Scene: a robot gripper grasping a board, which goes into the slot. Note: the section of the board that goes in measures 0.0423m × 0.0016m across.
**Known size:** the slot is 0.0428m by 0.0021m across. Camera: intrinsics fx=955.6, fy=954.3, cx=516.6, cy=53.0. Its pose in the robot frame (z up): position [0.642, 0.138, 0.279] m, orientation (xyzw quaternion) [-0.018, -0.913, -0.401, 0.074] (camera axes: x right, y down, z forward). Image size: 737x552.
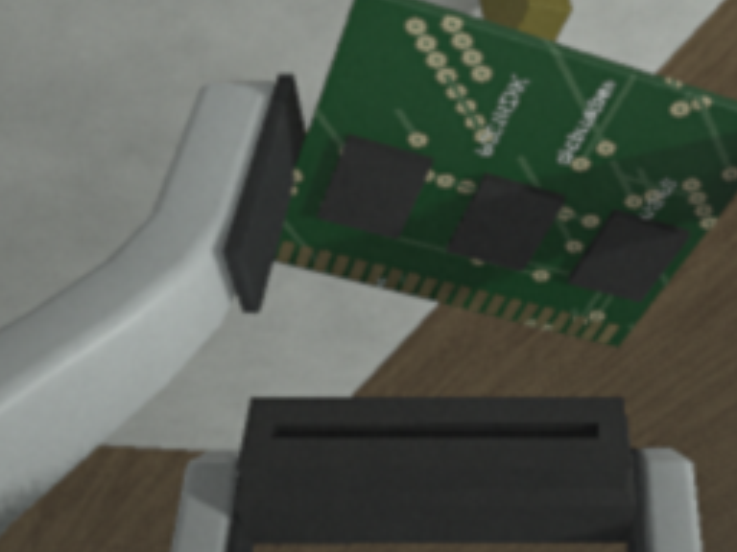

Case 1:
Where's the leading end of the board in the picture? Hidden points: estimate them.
[448, 300]
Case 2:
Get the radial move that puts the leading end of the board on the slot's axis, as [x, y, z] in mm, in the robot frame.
[2.8, -0.2, 2.4]
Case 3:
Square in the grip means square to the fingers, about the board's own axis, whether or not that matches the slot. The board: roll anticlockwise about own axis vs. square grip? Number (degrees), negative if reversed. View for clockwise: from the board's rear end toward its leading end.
1
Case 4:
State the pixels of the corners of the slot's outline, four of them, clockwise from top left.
[273, 423], [598, 423], [599, 438], [270, 439]
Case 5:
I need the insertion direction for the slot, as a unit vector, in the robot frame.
[0.00, 1.00, 0.06]
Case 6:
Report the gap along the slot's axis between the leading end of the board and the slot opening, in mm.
26.9
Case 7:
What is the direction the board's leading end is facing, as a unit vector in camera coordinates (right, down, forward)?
[-0.36, 0.73, 0.58]
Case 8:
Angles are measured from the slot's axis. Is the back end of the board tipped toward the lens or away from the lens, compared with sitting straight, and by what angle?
Away from the lens, 3°
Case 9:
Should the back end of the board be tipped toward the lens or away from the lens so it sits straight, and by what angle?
Toward the lens, 3°
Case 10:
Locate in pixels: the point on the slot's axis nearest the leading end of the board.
[425, 322]
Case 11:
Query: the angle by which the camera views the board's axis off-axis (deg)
40
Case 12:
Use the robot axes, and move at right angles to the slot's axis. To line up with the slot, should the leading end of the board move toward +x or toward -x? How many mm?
2.8 mm +x
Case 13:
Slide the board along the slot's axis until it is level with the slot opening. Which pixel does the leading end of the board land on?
[455, 410]
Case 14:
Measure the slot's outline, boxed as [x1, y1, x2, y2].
[270, 423, 599, 439]
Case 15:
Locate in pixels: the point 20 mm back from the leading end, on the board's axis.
[511, 186]
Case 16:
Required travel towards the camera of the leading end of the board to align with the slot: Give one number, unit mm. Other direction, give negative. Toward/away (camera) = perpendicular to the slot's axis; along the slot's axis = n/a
2.5
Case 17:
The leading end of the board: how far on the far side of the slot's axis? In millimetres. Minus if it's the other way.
2.5
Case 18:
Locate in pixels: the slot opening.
[435, 430]
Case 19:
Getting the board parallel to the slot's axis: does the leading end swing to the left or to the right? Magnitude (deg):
21° right
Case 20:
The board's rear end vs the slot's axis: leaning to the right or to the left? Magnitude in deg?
21° right
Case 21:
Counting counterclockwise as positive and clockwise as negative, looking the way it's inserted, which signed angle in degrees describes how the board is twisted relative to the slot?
-2°
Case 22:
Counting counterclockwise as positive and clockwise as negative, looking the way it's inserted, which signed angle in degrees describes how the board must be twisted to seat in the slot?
2°
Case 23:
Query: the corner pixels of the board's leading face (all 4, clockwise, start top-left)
[268, 249], [615, 336], [616, 348], [264, 261]
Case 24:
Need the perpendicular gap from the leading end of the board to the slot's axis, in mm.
3.7
